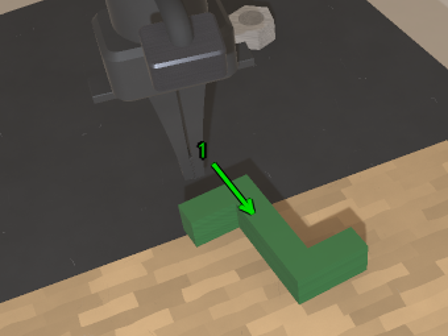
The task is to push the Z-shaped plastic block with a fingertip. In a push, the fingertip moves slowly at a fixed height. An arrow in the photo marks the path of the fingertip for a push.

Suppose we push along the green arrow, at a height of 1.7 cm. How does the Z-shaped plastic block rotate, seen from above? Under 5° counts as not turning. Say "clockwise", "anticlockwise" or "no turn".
no turn
